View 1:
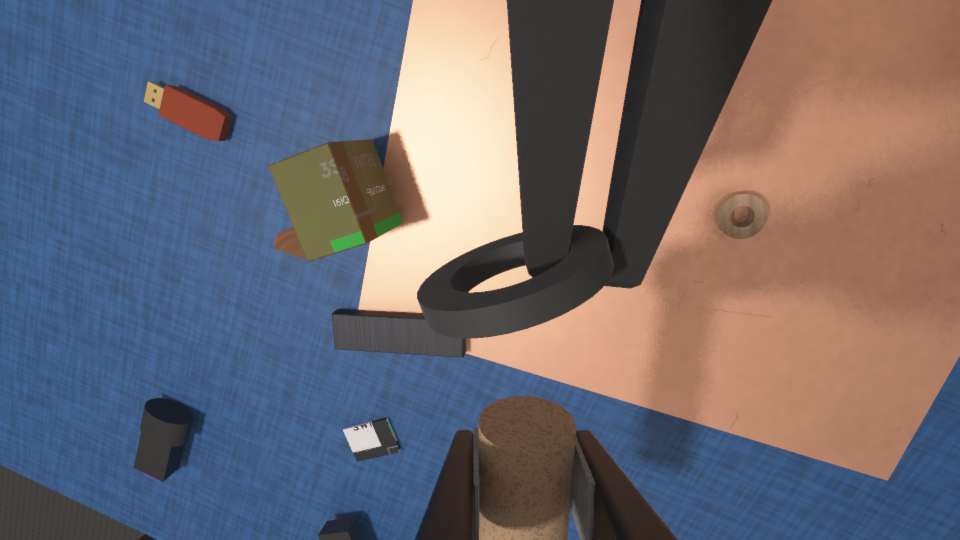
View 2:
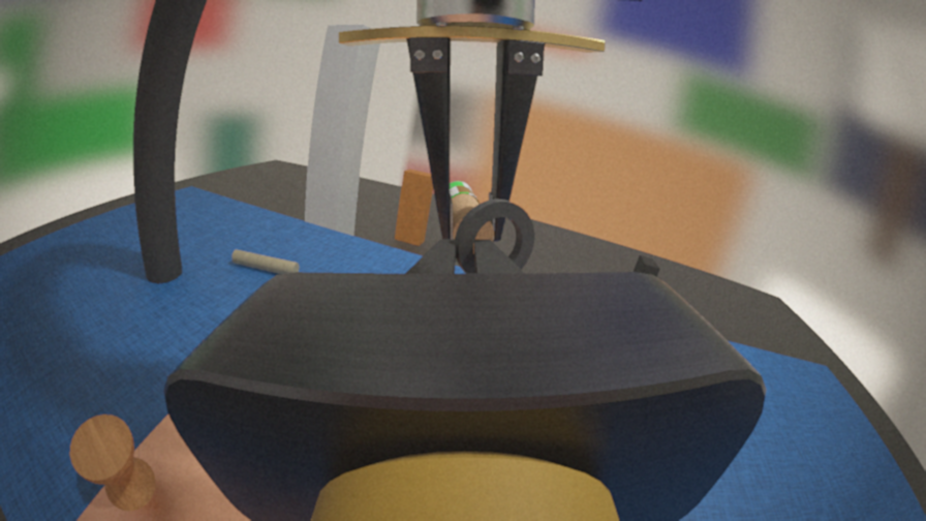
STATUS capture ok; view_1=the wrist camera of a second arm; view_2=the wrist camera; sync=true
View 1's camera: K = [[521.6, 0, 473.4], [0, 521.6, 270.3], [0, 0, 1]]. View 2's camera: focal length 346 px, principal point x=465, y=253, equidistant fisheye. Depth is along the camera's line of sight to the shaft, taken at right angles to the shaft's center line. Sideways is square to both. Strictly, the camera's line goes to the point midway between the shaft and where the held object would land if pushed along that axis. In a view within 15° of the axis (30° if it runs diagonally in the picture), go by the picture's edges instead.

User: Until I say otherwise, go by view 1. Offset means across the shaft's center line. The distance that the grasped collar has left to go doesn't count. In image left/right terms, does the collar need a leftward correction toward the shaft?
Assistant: No

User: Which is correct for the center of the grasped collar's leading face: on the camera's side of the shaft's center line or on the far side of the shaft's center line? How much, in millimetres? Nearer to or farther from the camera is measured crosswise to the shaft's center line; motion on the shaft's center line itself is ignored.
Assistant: 8.5 mm to the camera's side

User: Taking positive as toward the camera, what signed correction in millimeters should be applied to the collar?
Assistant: -8.5 mm

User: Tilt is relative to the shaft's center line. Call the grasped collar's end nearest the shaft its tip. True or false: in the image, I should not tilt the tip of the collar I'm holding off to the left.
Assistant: False
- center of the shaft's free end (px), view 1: x=526, y=422
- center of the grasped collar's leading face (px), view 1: x=517, y=288
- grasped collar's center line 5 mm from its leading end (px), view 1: x=509, y=265
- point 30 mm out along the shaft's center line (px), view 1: x=531, y=300
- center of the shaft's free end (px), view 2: x=473, y=234
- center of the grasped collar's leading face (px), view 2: x=492, y=240
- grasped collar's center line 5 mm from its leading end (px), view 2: x=498, y=244
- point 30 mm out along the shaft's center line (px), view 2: x=481, y=253
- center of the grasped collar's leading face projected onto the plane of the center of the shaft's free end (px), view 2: x=481, y=219
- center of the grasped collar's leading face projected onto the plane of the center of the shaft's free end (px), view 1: x=512, y=445

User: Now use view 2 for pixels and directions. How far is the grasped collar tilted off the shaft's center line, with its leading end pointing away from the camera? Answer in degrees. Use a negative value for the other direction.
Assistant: -8

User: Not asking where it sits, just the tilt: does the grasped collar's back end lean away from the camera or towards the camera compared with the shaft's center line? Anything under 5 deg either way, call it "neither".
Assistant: away

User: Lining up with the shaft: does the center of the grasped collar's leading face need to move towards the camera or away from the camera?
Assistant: away

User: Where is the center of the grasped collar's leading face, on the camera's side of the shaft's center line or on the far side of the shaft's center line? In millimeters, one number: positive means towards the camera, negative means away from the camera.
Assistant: +5.7
